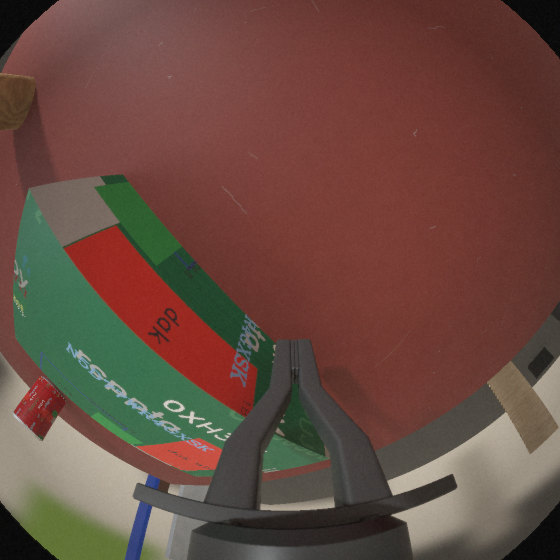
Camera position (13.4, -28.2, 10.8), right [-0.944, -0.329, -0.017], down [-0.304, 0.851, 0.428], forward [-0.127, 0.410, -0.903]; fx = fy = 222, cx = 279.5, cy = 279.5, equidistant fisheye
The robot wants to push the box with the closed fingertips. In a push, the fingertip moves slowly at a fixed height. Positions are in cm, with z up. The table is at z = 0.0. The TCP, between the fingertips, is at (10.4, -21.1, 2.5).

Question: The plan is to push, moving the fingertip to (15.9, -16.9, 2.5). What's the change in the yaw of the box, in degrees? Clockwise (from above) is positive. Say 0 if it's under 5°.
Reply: 0

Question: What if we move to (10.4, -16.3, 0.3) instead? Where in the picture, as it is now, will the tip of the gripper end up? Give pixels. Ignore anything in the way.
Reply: (267, 372)

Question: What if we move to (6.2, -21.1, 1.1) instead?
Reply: (355, 346)

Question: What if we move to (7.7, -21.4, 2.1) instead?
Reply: (340, 349)
